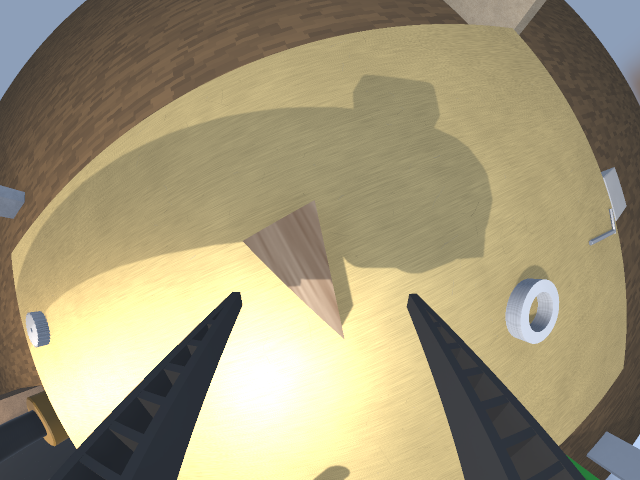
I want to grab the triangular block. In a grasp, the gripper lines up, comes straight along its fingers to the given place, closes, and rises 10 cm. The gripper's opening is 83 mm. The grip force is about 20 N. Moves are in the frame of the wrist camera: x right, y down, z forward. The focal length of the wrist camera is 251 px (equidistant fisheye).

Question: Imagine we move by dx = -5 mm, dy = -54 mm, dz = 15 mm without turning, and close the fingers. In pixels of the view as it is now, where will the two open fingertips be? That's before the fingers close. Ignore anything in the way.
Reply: [240, 196] and [390, 196]

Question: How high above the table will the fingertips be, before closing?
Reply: 31 mm

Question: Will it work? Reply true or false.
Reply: false
